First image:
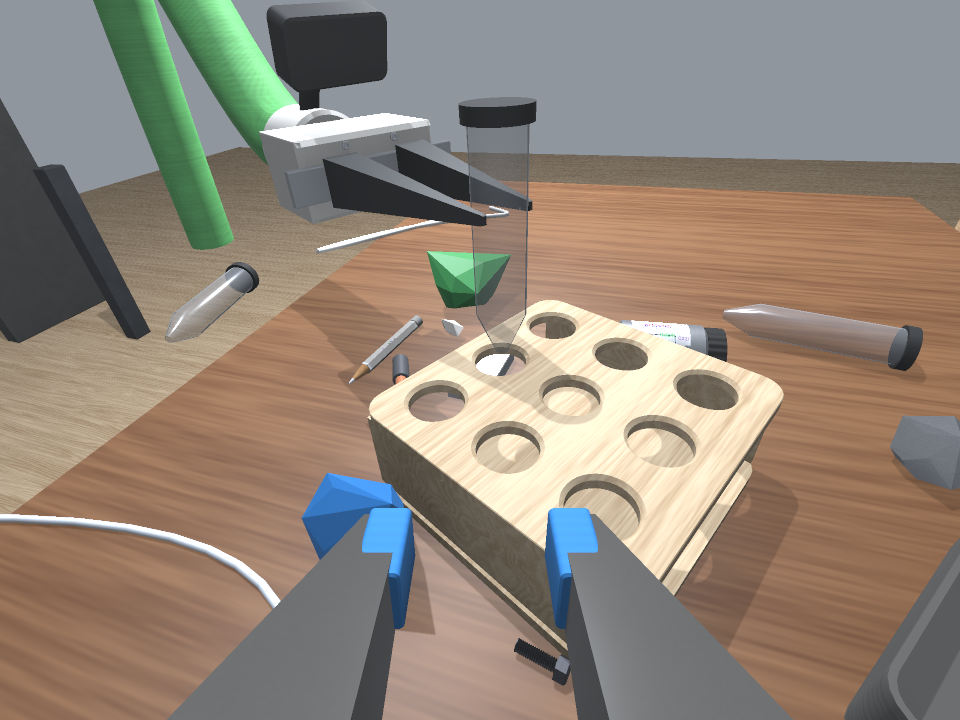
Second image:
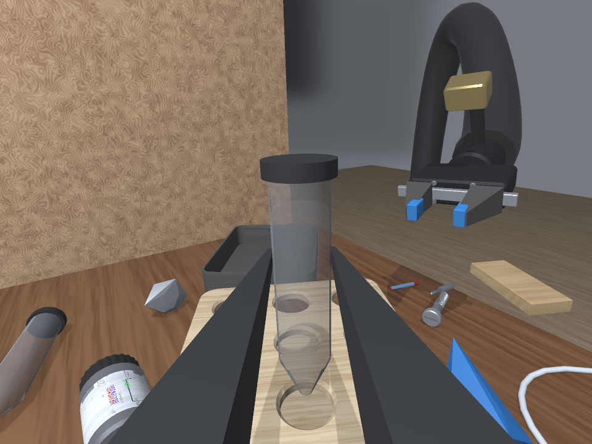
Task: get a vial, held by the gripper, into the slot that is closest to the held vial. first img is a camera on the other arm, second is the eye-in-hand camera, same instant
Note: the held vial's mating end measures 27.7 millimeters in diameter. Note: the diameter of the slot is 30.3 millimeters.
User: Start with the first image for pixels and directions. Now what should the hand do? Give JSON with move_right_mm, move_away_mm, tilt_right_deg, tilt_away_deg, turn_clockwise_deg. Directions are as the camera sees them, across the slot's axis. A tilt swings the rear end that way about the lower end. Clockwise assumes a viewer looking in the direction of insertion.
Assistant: {"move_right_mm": -1.0, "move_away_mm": 0.8, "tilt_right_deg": 0, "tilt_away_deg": 0, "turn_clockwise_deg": 0}
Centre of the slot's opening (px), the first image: [500, 358]
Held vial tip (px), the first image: [501, 350]
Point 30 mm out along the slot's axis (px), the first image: [499, 314]
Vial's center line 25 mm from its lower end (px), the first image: [501, 312]
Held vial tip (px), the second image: [305, 390]
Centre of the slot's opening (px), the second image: [306, 401]
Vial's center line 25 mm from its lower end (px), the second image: [304, 353]
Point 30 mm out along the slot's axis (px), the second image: [305, 357]
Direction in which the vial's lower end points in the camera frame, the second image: [0.03, 0.95, 0.32]
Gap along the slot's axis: 6.4 mm
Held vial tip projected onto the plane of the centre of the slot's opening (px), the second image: [306, 399]
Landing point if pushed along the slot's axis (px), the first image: [502, 359]
